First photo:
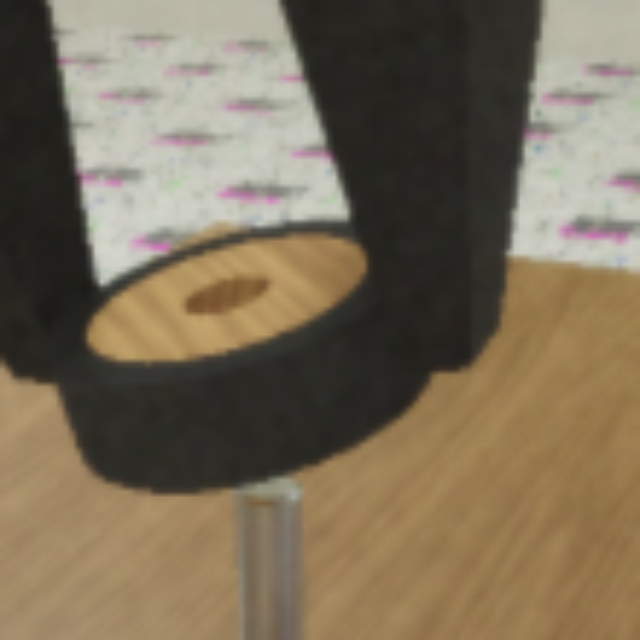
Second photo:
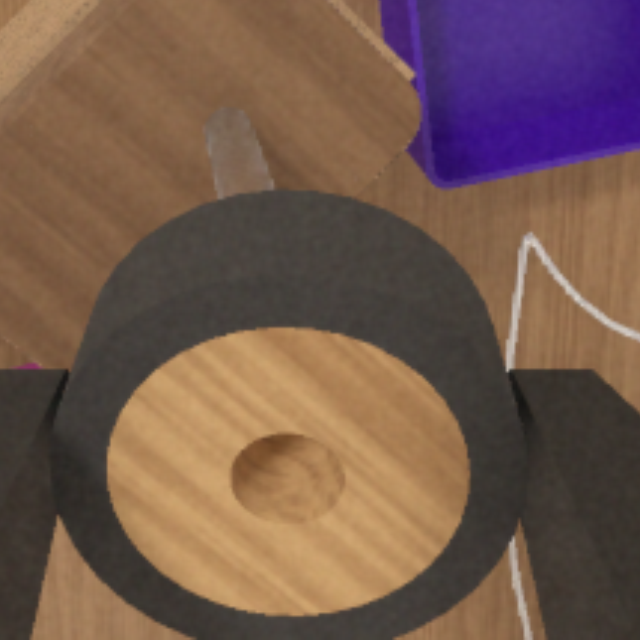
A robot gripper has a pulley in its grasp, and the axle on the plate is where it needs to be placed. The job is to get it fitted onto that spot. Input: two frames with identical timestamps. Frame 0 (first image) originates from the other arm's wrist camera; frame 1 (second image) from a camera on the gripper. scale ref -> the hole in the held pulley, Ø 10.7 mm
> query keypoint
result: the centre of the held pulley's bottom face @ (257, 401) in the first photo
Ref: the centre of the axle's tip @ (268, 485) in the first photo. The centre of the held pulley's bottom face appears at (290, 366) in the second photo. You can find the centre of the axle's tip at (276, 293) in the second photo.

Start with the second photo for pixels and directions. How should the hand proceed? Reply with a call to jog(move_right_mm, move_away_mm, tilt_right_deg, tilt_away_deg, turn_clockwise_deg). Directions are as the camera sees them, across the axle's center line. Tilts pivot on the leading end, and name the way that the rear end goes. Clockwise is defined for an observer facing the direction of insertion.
jog(0.7, -1.4, 13, -4, 0)
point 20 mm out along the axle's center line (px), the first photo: (263, 333)
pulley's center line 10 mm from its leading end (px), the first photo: (235, 326)
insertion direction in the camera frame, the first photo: [0.02, 0.87, 0.49]
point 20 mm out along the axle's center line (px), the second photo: (308, 404)
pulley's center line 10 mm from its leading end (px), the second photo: (288, 443)
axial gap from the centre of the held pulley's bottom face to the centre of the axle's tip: 11.8 mm
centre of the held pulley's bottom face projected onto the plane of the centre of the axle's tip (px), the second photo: (273, 305)
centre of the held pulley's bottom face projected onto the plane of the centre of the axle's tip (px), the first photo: (260, 489)
